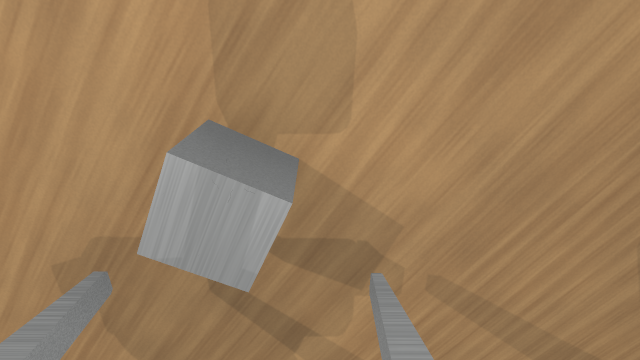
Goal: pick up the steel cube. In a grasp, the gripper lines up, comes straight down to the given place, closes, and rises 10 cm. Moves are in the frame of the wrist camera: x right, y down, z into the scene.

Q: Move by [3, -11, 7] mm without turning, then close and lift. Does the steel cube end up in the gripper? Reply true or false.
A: false

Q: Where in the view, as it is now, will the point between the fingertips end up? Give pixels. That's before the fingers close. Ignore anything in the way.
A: [254, 241]

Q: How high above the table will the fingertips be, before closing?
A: 11 mm

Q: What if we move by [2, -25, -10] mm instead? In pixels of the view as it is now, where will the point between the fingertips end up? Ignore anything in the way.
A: [240, 199]

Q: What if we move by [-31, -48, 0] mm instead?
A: [137, 124]
